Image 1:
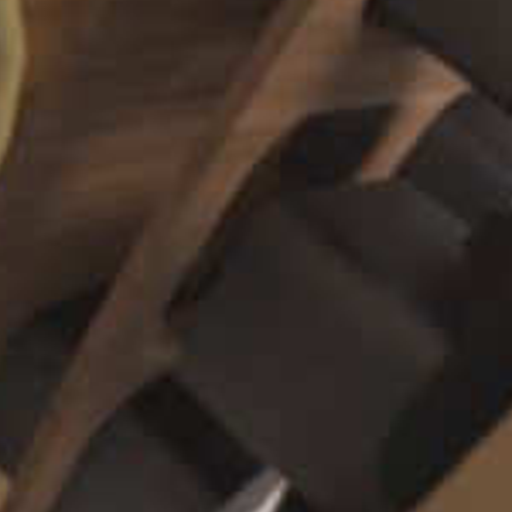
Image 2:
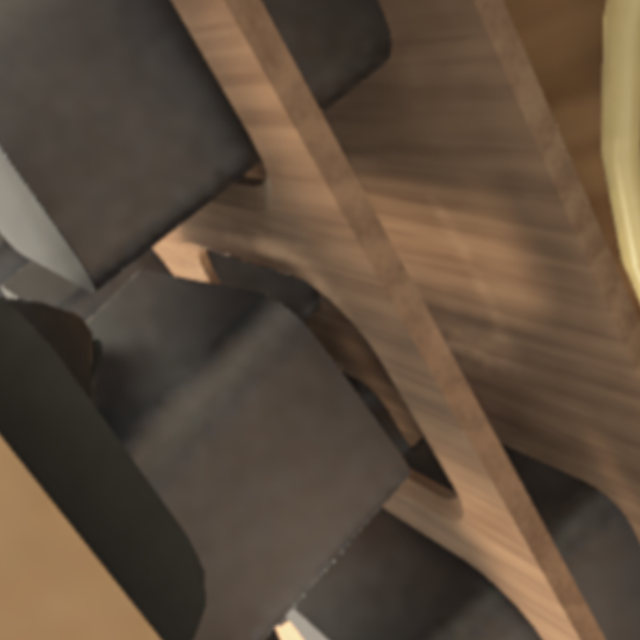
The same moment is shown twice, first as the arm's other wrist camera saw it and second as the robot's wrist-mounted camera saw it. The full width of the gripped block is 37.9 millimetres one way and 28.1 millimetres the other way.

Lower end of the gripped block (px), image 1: (295, 271)
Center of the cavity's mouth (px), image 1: (297, 211)
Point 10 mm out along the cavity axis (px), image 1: (355, 261)
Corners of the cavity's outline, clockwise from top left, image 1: (284, 126), (422, 104), (306, 267), (149, 343)
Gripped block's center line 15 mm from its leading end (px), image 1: (383, 345)
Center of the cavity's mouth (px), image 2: (309, 373)
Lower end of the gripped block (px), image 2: (263, 367)
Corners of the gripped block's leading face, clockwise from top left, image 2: (125, 265), (287, 296), (427, 489), (246, 415)
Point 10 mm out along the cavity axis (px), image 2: (247, 425)
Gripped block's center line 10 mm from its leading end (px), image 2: (205, 428)
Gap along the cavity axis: 5 mm
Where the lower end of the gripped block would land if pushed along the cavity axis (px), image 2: (294, 341)
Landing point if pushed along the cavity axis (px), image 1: (268, 247)

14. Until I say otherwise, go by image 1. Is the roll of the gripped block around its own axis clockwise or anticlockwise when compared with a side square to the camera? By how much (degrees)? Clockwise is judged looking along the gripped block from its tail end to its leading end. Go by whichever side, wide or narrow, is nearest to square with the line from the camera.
Anticlockwise, 27.5°

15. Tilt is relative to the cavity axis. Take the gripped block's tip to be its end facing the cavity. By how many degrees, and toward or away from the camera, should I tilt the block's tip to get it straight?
6.9 degrees, toward the camera.

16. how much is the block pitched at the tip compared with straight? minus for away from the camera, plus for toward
-6.9°

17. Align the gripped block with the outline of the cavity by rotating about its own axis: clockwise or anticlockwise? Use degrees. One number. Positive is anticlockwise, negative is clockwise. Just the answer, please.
0.0

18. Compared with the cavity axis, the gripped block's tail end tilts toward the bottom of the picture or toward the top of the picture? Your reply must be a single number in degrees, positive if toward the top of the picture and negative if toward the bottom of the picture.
1.3

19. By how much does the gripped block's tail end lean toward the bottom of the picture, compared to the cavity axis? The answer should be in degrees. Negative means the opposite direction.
-1.3

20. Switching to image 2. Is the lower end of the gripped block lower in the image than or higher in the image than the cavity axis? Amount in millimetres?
Higher, 4 mm

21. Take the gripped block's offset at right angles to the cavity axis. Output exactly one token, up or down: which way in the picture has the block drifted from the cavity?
up
